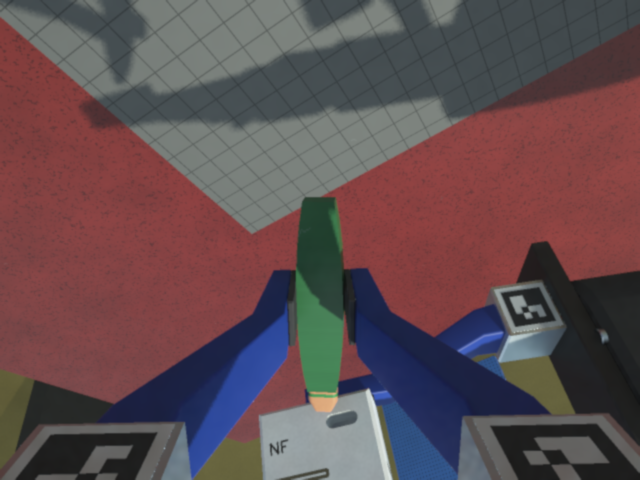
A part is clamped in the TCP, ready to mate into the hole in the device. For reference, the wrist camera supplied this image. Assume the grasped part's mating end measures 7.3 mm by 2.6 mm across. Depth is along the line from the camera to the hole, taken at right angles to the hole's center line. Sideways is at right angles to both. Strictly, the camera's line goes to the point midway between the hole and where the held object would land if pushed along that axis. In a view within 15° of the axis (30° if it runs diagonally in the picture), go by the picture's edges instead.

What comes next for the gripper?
Swing the part's rear end 25° left and 27° towards the camera, pivoting on its tip. Twist it 10° counterclockwise, as seen from its rear end. Shift the part 2.7 mm right and 3.3 mm towards the camera. Then slide it straight in.
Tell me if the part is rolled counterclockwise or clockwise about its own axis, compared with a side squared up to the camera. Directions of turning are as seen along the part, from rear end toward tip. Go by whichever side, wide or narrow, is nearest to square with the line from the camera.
Clockwise
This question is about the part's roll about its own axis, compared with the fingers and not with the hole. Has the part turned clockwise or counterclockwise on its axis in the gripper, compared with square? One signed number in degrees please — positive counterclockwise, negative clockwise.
-6
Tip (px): (323, 409)
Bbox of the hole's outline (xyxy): [325, 409, 357, 428]
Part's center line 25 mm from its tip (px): (321, 319)
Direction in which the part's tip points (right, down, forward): [0.02, 0.96, 0.28]
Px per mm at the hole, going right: 4.0
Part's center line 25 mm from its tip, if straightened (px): (298, 370)
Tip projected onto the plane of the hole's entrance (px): (326, 414)
